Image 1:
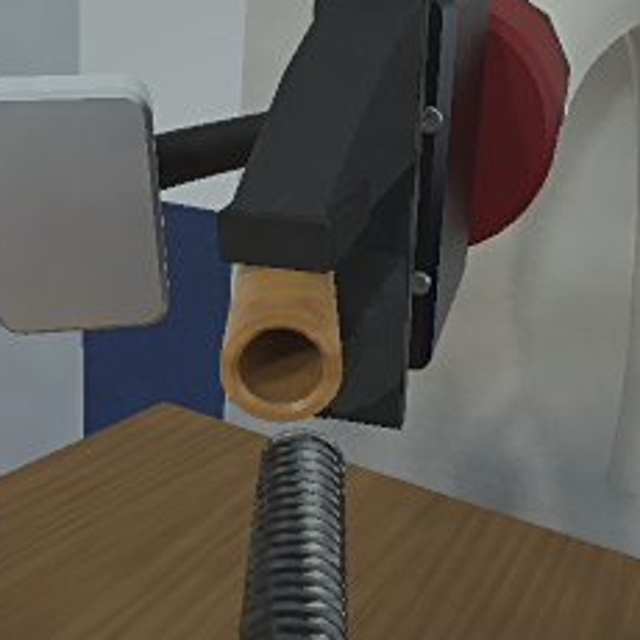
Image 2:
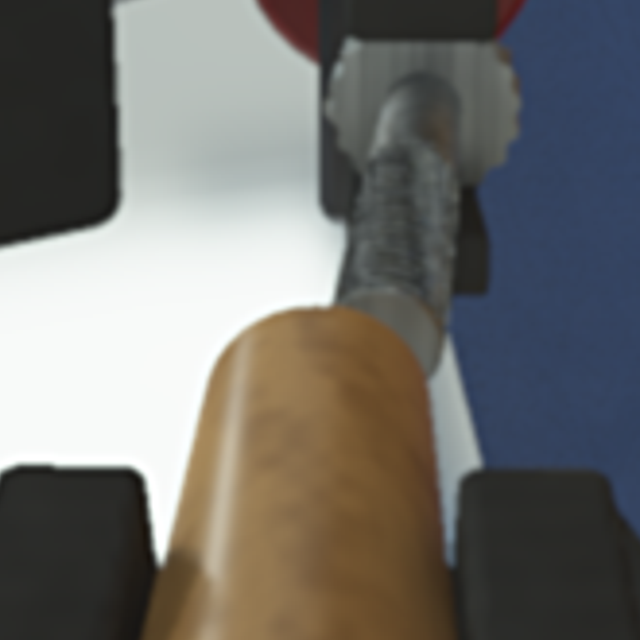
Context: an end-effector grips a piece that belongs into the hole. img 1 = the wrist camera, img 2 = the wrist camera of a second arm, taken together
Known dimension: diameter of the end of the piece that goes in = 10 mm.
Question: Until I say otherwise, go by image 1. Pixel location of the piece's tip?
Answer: (302, 459)

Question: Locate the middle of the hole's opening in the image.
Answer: (281, 370)

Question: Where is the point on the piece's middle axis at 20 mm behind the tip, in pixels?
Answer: (294, 605)

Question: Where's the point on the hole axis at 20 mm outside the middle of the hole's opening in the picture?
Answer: (276, 465)

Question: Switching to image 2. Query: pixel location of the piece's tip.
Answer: (383, 344)

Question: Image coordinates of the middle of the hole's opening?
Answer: (316, 410)

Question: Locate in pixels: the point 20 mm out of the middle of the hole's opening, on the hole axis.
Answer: (325, 267)

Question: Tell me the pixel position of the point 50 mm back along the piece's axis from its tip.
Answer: (423, 109)

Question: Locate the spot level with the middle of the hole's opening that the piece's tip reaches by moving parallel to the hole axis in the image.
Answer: (387, 445)

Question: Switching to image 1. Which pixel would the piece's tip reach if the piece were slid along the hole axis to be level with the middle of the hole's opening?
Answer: (301, 403)

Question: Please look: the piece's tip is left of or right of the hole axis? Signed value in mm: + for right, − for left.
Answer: 3

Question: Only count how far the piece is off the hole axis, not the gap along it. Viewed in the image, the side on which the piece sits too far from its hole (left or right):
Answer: Right

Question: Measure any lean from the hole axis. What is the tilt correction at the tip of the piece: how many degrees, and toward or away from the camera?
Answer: 7.0° away from the camera

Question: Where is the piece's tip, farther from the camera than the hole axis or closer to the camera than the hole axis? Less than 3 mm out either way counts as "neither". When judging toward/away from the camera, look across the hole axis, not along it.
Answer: farther

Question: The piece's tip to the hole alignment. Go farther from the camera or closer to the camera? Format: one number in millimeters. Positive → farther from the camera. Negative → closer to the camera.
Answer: -5

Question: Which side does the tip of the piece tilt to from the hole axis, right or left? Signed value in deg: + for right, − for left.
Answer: 2.0

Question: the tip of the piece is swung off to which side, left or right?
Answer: right
